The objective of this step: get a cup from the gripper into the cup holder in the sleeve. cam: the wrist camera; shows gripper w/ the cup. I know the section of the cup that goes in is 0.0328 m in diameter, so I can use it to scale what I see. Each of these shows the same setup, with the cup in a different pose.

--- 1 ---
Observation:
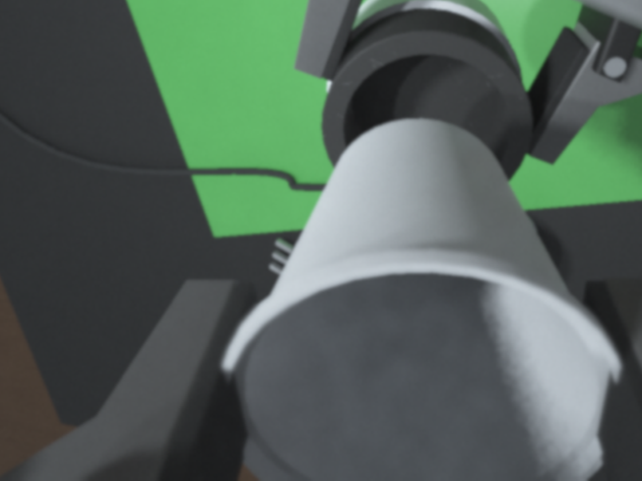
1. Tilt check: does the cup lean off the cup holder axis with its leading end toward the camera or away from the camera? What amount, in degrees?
0.0°

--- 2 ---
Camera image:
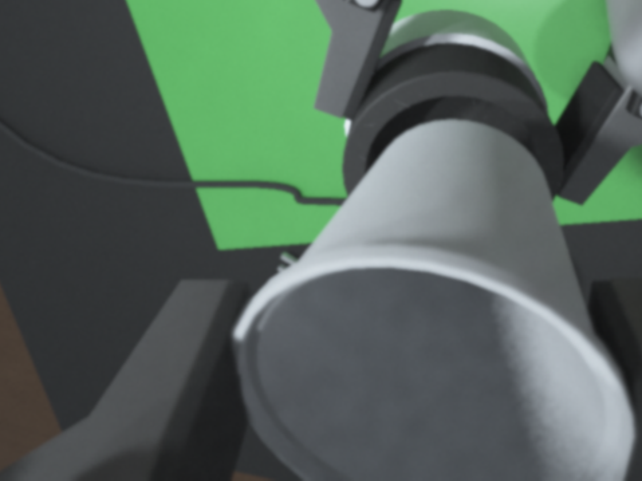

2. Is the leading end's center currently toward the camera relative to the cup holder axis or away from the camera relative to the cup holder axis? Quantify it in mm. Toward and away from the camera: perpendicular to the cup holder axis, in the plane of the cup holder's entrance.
toward, 5.8 mm

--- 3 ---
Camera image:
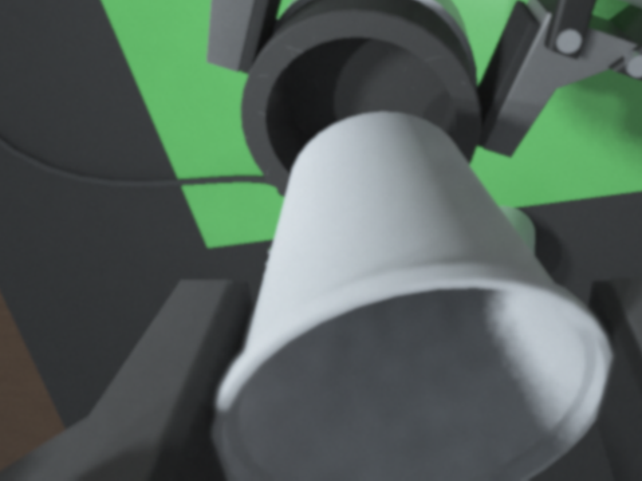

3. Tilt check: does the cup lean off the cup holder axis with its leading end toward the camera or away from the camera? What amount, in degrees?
toward, 2.6°

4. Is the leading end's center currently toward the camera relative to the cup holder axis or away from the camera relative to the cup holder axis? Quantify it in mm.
away, 5.4 mm

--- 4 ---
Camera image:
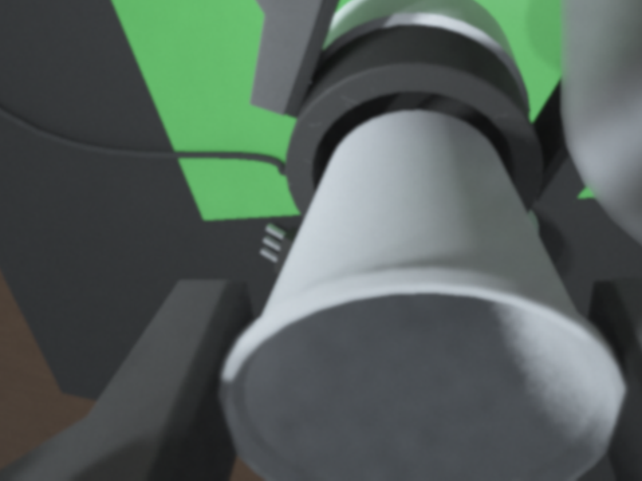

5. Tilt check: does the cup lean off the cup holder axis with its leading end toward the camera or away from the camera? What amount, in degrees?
0.0°

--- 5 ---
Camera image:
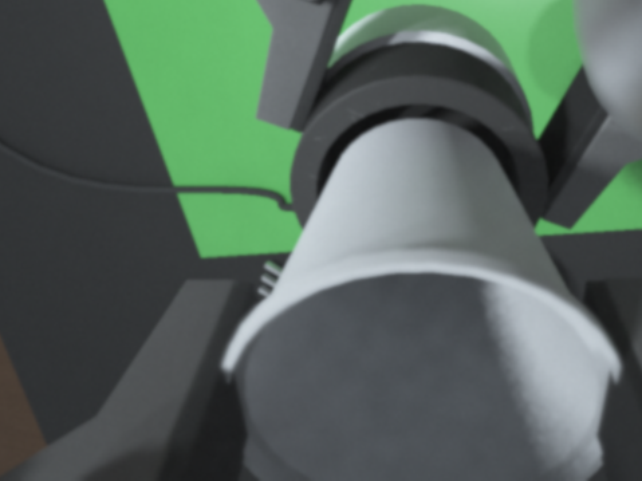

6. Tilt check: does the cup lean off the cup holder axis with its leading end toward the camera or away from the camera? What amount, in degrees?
0.0°

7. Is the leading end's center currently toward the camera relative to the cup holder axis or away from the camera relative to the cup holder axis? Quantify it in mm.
0.0 mm

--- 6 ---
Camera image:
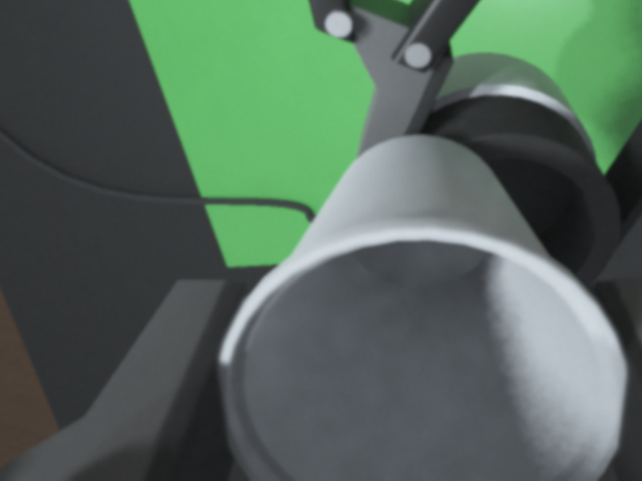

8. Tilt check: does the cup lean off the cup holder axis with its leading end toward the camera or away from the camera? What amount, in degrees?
away, 8.0°

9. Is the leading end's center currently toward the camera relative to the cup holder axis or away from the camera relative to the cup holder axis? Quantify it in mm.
toward, 12.2 mm

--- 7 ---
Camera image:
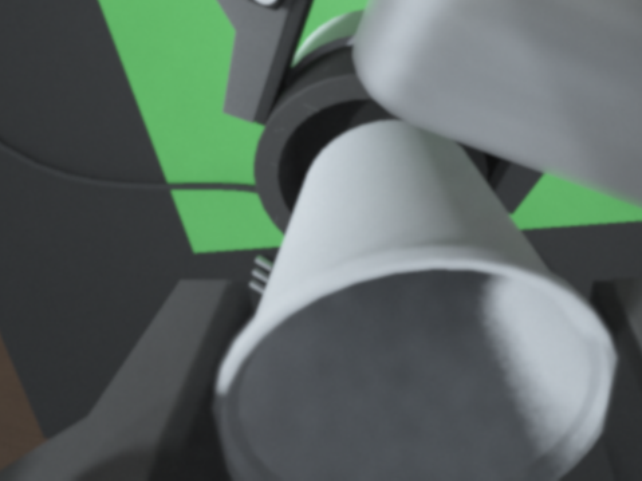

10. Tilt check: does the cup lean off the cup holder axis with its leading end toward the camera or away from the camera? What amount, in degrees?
away, 1.2°

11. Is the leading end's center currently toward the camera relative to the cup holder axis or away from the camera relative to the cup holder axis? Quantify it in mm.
toward, 3.9 mm

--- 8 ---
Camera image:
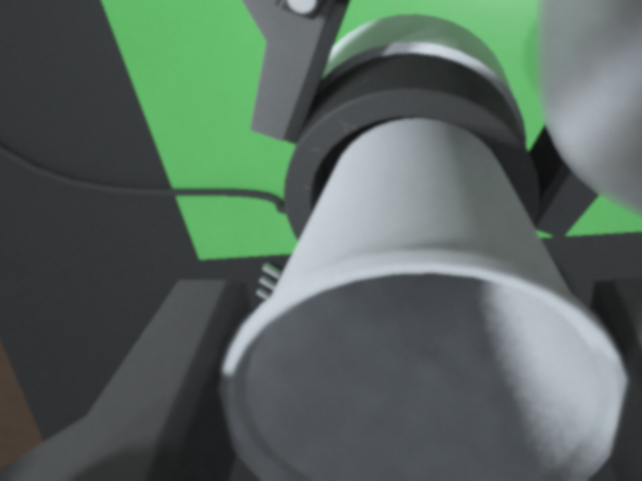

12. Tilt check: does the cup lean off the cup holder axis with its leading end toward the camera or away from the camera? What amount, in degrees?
toward, 0.1°

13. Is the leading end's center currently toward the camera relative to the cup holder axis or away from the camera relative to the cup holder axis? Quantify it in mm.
toward, 2.5 mm
